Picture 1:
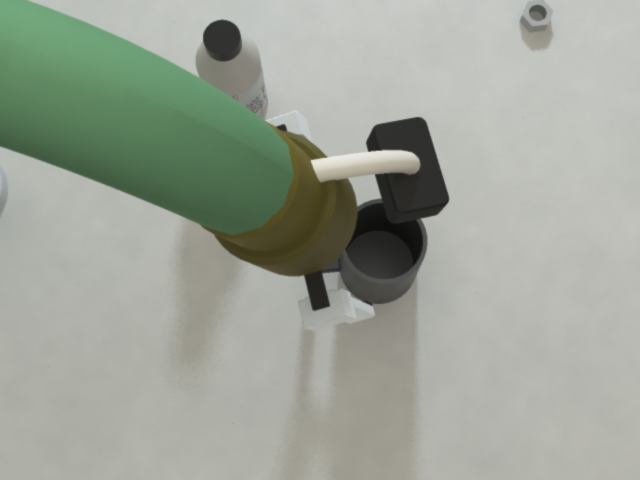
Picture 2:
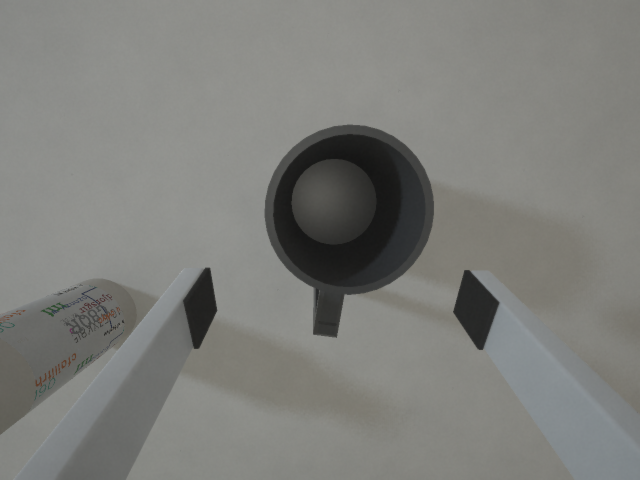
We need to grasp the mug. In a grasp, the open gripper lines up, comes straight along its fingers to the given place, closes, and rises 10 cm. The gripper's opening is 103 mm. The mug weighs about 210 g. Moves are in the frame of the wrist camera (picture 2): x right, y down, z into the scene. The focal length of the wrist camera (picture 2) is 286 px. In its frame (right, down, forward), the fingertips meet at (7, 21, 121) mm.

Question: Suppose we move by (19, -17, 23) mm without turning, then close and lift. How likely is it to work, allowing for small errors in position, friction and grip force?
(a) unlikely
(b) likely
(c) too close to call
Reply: b

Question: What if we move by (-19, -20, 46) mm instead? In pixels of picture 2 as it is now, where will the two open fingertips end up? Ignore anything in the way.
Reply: (211, 241) and (388, 243)

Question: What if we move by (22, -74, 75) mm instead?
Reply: (287, 162) and (437, 164)
